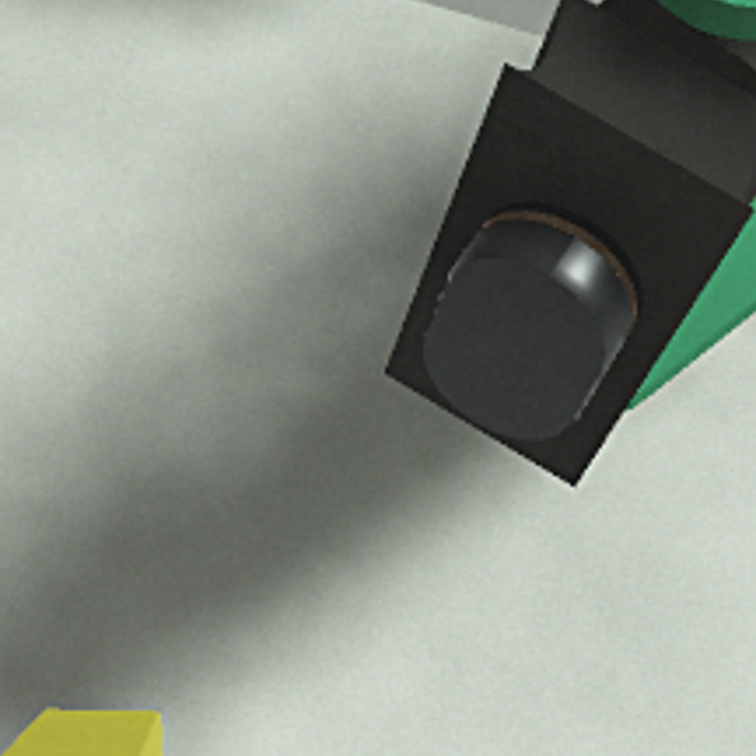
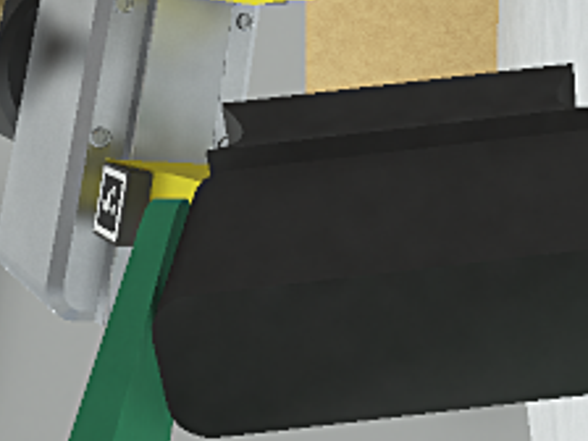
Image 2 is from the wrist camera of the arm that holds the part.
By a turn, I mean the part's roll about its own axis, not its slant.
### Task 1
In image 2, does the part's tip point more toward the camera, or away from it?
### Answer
Away
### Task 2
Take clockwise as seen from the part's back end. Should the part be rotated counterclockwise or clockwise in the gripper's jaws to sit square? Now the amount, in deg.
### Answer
6.3° clockwise
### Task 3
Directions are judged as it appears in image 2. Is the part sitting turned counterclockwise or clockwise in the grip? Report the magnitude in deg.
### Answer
6.3° counterclockwise
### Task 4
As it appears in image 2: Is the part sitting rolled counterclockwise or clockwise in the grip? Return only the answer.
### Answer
Counterclockwise
